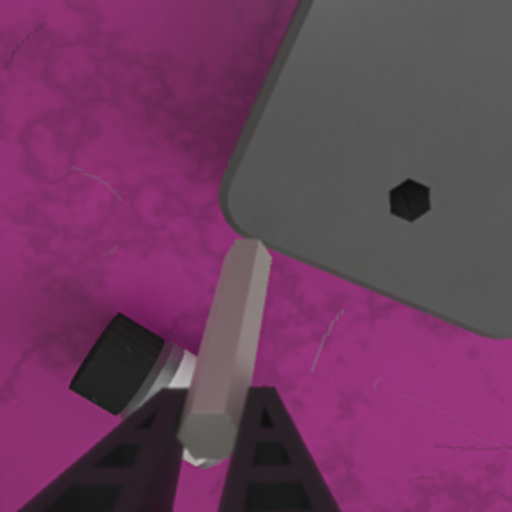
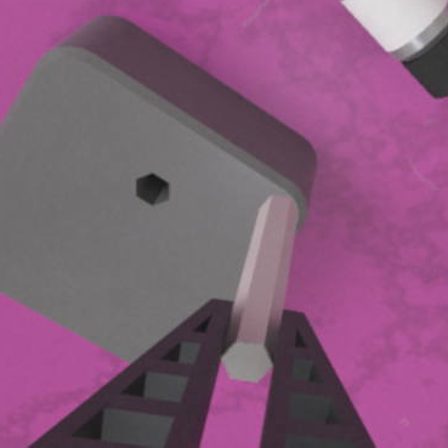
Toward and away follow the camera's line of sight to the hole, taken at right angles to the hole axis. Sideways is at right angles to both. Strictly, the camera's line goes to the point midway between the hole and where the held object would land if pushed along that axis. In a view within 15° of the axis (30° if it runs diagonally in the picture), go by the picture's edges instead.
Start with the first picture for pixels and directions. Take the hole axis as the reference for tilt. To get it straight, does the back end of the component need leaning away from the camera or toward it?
Toward the camera
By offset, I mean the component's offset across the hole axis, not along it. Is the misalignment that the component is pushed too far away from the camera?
Yes
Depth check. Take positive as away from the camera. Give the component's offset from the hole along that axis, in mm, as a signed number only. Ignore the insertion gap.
+5.4
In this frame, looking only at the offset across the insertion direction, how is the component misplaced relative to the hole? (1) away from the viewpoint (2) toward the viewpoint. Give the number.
1
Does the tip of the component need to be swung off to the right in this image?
No.
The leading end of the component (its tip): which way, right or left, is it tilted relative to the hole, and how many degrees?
Right, 2.2°
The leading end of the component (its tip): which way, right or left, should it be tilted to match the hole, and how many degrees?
Left, 2.2°
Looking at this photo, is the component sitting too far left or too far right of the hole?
It's sitting too far left.
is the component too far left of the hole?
yes
